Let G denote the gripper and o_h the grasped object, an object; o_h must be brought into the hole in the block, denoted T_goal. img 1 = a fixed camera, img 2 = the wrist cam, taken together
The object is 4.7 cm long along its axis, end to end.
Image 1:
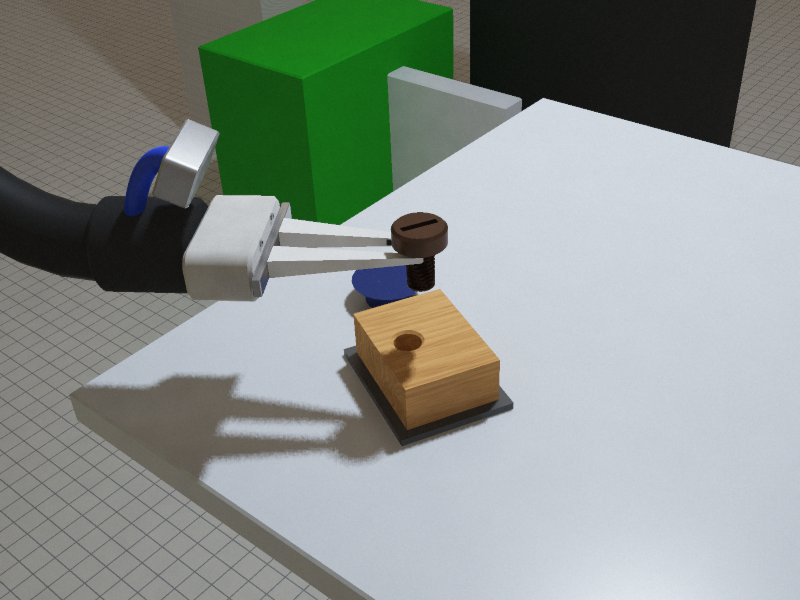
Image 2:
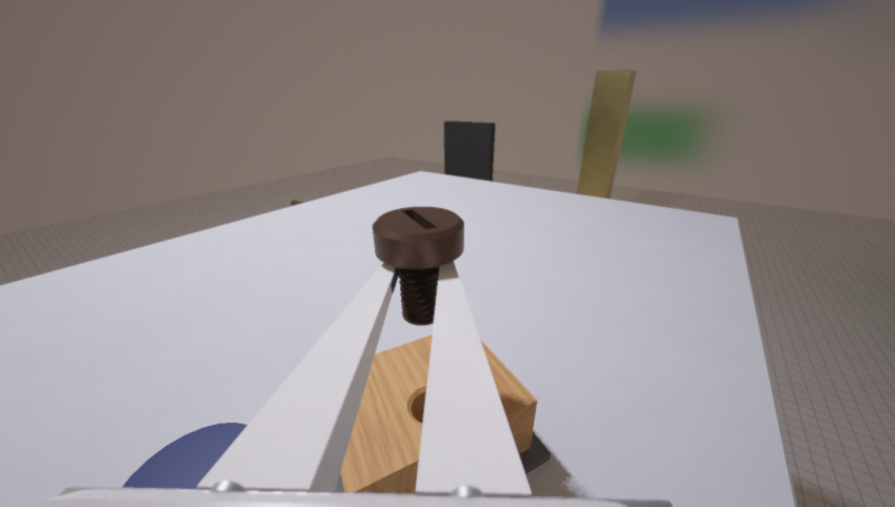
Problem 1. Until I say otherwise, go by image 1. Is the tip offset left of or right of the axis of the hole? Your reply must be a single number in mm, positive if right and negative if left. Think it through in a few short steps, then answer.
Tip at [421, 284], hole at [407, 340]
Gap along the axis ≈ 46.9 mm
Pushed straight in, it lands at [422, 337]
Its miss has a component of 15.4 px right
Scale that way ≈ 1.39 px/mm
Offset = 15.4 / 1.39 = 11.1 mm
Answer: 11.1
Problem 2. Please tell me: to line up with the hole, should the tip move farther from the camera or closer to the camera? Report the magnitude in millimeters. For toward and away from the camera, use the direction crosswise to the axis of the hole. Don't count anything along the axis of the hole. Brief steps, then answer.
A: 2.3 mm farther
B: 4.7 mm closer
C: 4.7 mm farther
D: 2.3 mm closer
Image 1: tip at [421, 284], hole at [407, 340]
Image 2: tip at [422, 314], hole at [431, 404]
Let g be the gap along the axis, d the offset away from image 1's camera, and s the offset to the right in image 1
s ≈ 11.1 mm
In image 1 it looks 38.3 mm out along the axis: 0.79 g + 0.62 d - 0.01 s = 38.3
In image 2 it looks -2.4 mm across the axis (right is positive): -1.0 d - 0.01 s = -2.4
Solving: g = 46.8 mm, d = 2.3 mm
Answer: D
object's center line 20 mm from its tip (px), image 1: [420, 259]
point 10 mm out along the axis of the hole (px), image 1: [407, 329]
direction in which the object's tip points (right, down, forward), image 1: [0.04, 0.81, 0.58]
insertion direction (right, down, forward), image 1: [0.04, 0.81, 0.58]
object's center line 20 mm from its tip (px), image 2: [421, 277]
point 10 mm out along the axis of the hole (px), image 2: [430, 389]
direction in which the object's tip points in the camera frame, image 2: [0.01, 0.90, 0.43]
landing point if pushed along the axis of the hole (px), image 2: [426, 387]
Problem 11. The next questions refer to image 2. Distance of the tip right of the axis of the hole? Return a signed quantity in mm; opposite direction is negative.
-2.3
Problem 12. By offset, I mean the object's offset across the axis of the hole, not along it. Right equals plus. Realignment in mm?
2.3 mm
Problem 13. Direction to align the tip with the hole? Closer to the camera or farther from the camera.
closer
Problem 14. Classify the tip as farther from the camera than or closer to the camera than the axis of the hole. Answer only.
farther
